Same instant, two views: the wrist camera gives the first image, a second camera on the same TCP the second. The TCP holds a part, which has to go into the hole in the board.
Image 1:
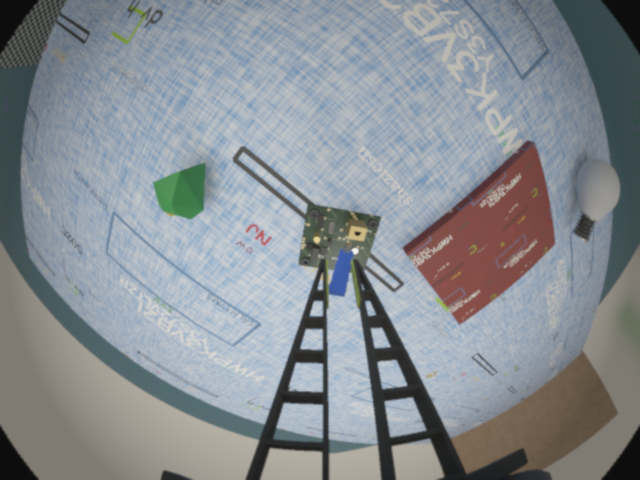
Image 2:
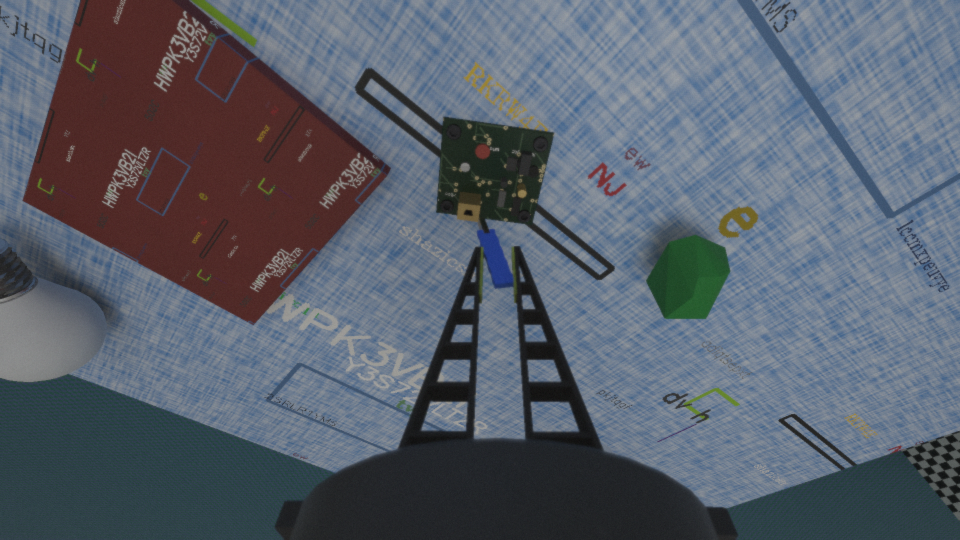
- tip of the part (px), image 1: (348, 243)
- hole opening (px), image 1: (357, 233)
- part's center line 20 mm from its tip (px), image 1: (344, 260)
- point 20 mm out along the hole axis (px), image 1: (362, 249)
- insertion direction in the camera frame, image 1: [0.01, -0.48, 0.88]
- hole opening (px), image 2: (468, 212)
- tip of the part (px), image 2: (481, 219)
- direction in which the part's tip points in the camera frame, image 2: [-0.18, -0.62, 0.77]
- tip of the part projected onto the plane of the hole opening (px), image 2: (481, 209)
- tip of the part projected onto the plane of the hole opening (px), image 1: (347, 236)

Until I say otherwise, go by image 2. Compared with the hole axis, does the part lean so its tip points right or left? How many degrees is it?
left, 12°

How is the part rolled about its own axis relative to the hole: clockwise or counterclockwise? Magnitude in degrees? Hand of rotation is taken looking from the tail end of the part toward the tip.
Unclear from this view: somewhere between 6° clockwise and 26° counterclockwise. I'd look again from closer, or from another side.

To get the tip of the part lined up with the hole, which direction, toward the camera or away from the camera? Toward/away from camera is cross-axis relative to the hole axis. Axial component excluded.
away

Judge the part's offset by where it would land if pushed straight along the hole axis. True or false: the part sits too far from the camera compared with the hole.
False

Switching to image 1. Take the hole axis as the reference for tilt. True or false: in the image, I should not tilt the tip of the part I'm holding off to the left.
False
